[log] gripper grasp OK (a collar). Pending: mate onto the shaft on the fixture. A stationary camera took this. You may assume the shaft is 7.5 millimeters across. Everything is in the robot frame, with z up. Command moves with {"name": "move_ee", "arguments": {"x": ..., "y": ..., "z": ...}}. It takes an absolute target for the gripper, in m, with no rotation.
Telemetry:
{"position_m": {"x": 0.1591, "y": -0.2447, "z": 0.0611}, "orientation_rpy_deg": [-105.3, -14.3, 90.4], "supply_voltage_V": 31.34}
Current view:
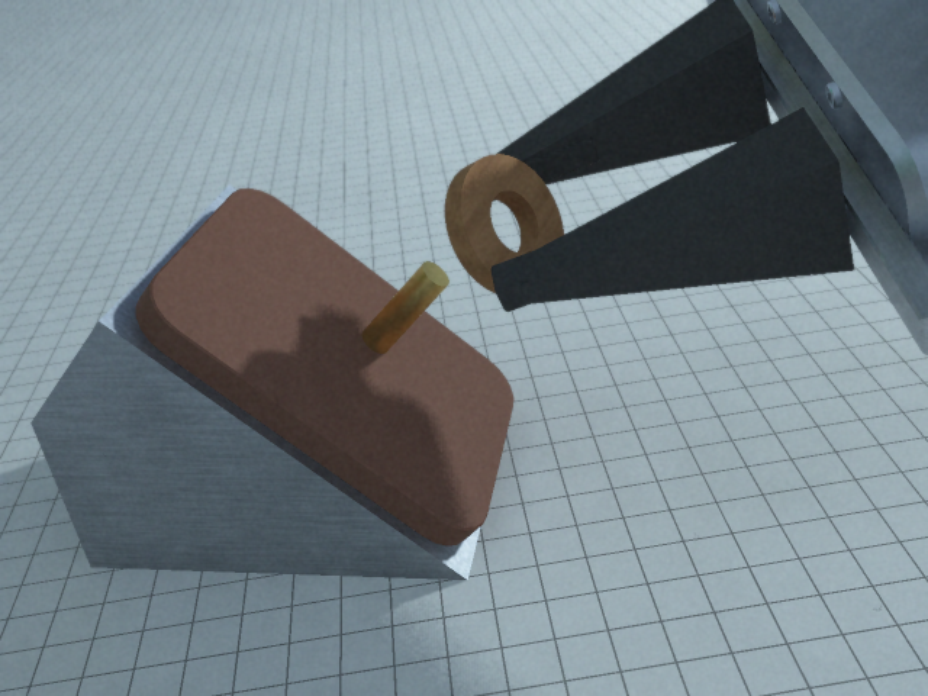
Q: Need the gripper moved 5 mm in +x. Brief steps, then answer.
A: Now at {"x": 0.1591, "y": -0.2447, "z": 0.0611}
Move by {"x": 0.0050, "y": 0.0000, "z": 0.0000}
x: 0.1591 + 0.0050 = 0.1641
y: -0.2447 + 0.0000 = -0.2447
z: 0.0611 + 0.0000 = 0.0611
So: {"name": "move_ee", "arguments": {"x": 0.1641, "y": -0.2447, "z": 0.0611}}
